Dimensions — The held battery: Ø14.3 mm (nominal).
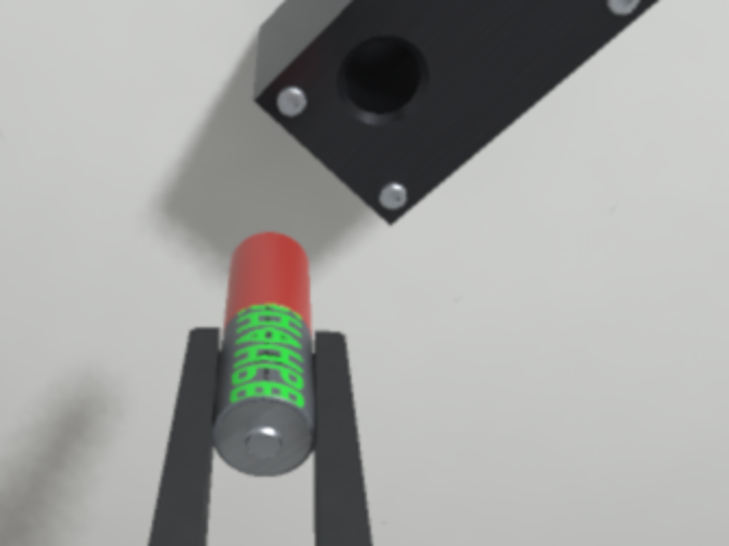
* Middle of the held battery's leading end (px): (269, 267)
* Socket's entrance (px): (382, 81)
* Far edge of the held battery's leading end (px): (273, 301)
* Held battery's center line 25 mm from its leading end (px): (267, 341)
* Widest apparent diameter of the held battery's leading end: 79 px
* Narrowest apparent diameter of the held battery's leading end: 70 px
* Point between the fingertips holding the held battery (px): (267, 341)
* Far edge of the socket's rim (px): (383, 117)
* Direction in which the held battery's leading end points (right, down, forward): [0.05, -0.55, 0.83]
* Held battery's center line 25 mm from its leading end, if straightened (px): (266, 348)
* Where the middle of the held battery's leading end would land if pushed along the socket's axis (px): (272, 174)

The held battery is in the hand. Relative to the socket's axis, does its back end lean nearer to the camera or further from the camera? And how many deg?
3 deg nearer

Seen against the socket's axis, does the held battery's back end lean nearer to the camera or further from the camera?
Nearer

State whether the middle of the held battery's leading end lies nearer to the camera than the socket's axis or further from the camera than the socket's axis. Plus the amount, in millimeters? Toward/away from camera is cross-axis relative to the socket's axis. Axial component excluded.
17.7 mm further

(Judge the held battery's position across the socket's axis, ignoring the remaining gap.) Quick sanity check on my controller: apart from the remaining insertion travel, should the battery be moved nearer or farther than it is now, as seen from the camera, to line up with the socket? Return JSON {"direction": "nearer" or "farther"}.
{"direction": "nearer"}
